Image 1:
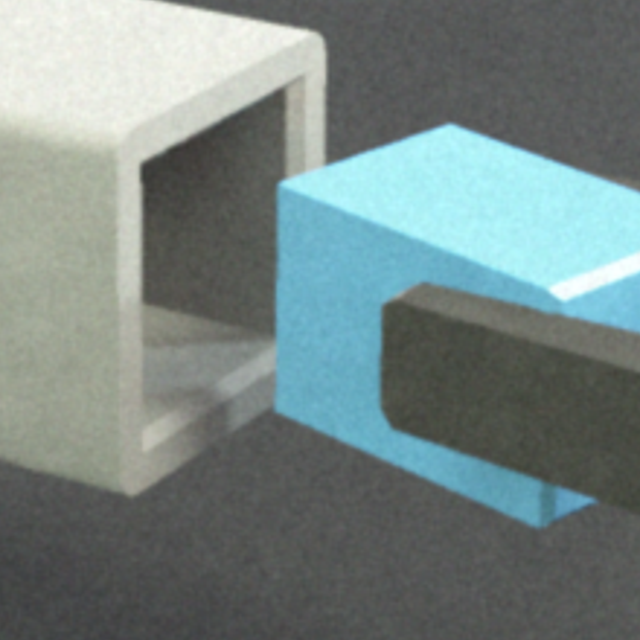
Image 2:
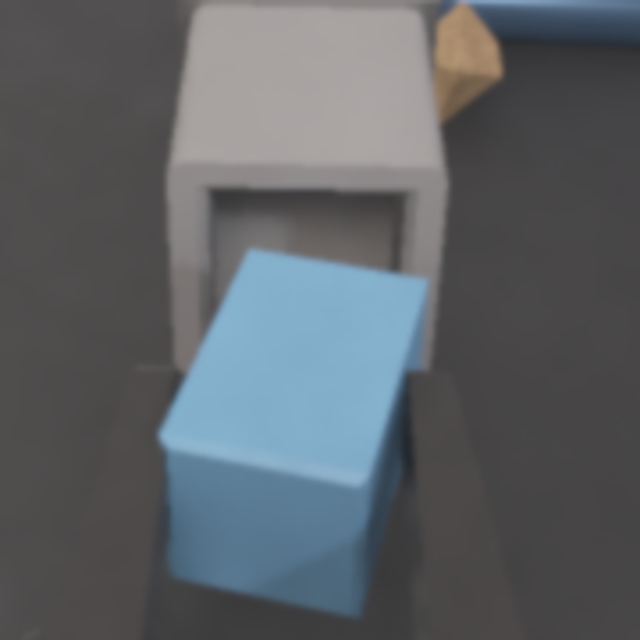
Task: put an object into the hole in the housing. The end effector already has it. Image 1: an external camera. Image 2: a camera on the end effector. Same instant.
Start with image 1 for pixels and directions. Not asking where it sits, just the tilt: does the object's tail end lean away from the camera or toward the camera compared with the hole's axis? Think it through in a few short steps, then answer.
If it were straight, the object would be seen about 62° from end-on
It's seen about 50° from end-on
Its tail end leans 62 - 50 = 12° toward the camera, so its tip points away from the camera
Answer: Toward
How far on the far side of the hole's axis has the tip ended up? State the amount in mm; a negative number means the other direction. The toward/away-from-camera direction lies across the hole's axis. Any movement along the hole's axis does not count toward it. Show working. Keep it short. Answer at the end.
Image 1: tip at (356, 263), hole at (225, 259)
Image 2: tip at (336, 329), hole at (305, 276)
Let g be the gap along the axis, d the offset away from image 1's camera, and s the offset downward in image 1
s ≈ -2.3 mm
In image 1 it looks 11.4 mm out along the axis: 0.87 g + 0.5 d = 11.4
In image 2 it looks 3.9 mm across the axis (right is positive): 0.9 d - 0.44 s = 3.9
Solving: g = 11.3 mm, d = 3.2 mm
Answer: 3.2
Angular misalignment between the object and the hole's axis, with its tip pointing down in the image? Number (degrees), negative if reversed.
-7
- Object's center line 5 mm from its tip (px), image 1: (396, 279)
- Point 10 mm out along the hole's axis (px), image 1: (321, 282)
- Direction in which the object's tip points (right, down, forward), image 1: [-0.69, -0.23, 0.69]
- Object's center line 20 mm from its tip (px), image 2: (294, 444)
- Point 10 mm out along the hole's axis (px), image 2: (304, 326)
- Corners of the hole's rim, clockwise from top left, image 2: (206, 195), (407, 199), (395, 352), (210, 348)
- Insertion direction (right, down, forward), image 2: [0.00, -0.56, 0.83]
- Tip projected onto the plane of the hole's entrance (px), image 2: (335, 272)
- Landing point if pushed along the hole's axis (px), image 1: (248, 238)
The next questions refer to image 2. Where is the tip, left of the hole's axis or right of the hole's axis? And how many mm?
3.9 mm right
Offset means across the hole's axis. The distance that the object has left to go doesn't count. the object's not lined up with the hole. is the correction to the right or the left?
to the left
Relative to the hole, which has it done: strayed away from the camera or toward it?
toward
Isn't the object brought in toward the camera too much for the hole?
Yes
